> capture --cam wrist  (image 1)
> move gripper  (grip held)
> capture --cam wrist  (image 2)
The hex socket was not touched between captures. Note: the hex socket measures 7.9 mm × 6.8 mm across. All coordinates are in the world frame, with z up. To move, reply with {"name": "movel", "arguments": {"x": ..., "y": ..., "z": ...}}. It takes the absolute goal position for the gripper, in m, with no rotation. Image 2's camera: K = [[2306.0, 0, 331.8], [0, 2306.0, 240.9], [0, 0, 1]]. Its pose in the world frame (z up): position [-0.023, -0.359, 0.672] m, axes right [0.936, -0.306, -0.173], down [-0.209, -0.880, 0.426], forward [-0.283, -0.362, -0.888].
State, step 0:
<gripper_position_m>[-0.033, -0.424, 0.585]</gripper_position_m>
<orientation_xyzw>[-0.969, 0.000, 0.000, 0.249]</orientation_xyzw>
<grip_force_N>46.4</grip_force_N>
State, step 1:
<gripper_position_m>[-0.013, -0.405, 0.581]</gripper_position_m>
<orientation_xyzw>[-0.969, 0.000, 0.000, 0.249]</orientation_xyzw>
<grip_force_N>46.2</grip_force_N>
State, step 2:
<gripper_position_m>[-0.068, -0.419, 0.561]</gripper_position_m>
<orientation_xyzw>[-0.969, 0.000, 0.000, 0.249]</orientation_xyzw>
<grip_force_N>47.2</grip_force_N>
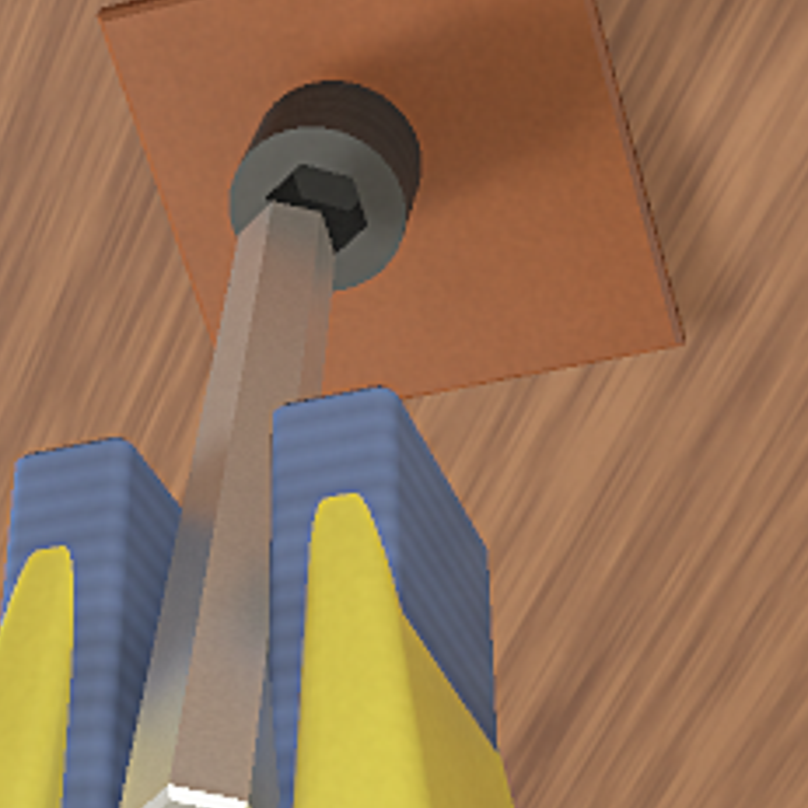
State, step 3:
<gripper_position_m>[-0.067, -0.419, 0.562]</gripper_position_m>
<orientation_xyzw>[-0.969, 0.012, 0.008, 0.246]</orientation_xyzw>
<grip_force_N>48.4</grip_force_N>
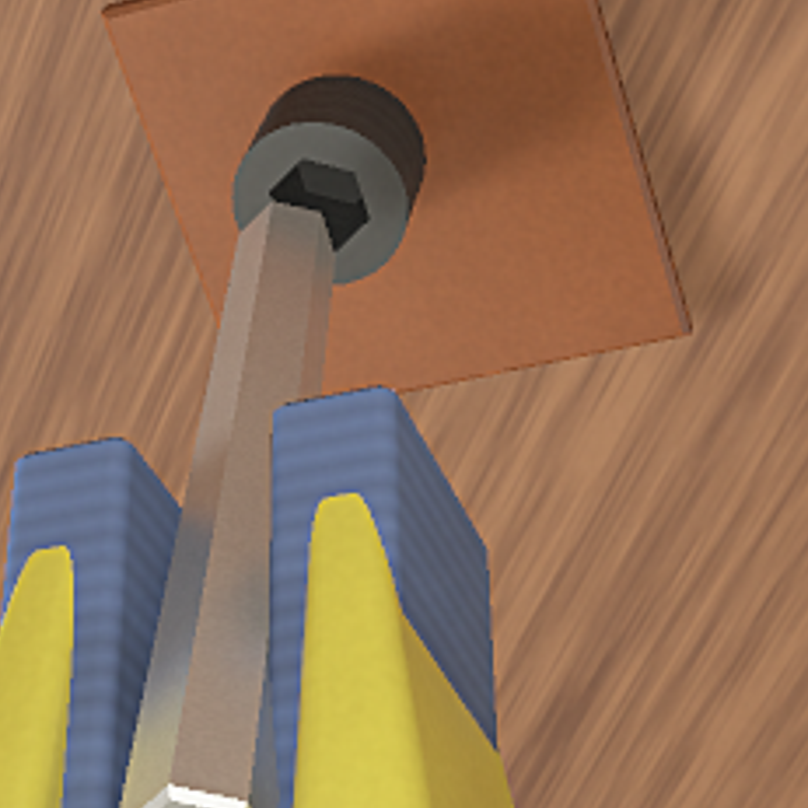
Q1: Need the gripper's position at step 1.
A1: [-0.013, -0.405, 0.581]
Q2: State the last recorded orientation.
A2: [-0.969, 0.012, 0.008, 0.246]
